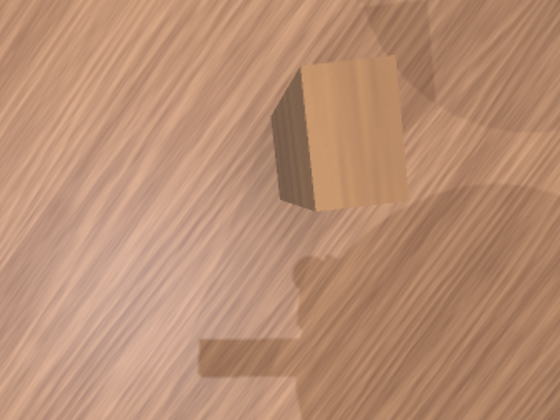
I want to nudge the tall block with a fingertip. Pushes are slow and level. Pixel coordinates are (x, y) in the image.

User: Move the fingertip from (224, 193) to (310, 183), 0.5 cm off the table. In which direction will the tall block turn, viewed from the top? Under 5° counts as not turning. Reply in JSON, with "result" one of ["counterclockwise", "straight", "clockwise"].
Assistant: {"result": "counterclockwise"}
